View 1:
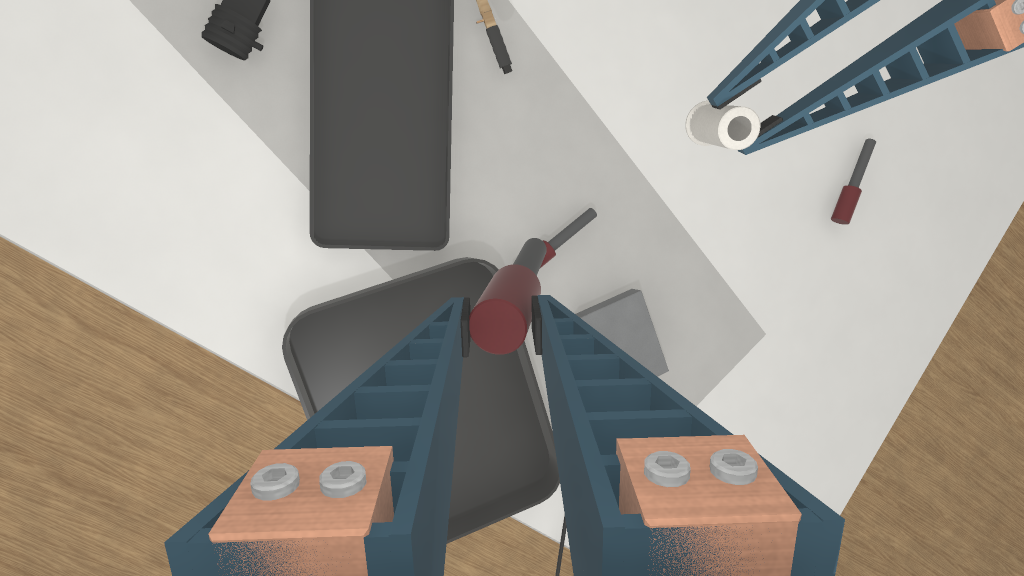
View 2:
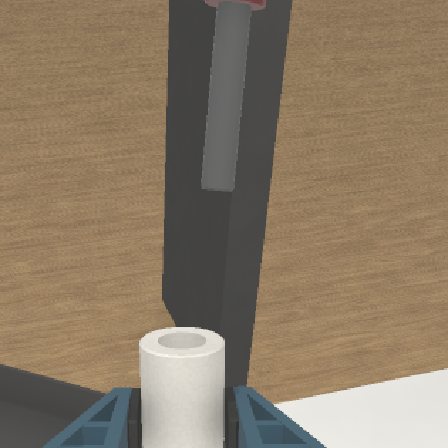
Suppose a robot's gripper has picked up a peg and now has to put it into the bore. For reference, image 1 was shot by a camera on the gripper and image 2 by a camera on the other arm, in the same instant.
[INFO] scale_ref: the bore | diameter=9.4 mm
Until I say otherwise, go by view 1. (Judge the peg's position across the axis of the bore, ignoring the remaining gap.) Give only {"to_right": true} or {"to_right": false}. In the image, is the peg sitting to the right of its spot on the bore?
{"to_right": false}

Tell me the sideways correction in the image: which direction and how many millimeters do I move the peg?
Right, 79.0 mm

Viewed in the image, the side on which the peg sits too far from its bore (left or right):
Left

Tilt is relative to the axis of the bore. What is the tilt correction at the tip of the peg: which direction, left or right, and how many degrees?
Left, 10.8°

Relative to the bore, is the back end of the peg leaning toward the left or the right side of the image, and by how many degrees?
Toward the left side, 10.8 degrees

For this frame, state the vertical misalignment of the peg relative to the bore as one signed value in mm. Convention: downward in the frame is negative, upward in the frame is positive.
-44.5 mm

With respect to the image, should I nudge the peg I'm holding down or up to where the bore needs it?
up

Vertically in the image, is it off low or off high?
Low
